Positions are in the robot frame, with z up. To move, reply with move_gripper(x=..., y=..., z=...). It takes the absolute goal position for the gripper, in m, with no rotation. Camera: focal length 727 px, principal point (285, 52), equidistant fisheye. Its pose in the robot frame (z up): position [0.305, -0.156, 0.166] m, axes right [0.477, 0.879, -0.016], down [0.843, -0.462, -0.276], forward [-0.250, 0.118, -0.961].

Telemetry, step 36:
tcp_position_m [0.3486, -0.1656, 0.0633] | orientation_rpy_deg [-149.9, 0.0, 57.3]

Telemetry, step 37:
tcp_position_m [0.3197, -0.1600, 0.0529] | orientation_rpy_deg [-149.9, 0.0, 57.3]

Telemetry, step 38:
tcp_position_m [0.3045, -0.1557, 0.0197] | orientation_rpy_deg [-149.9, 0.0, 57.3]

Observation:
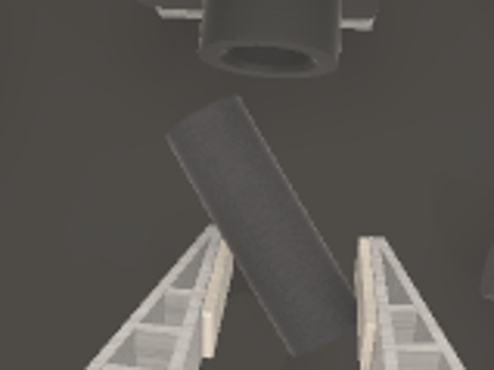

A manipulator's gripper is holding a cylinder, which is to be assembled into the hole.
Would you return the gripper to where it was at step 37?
move_gripper(x=0.3197, y=-0.1600, z=0.0529)
